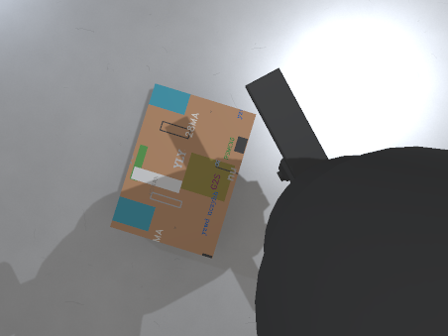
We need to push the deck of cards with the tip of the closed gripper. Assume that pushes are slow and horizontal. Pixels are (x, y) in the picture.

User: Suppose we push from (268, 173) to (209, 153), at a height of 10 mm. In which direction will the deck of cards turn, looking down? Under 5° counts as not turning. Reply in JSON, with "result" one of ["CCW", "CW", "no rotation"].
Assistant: {"result": "CCW"}

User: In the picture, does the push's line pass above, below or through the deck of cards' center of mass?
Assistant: Above it

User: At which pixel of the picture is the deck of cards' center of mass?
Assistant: (185, 168)

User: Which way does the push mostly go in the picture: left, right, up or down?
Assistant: left
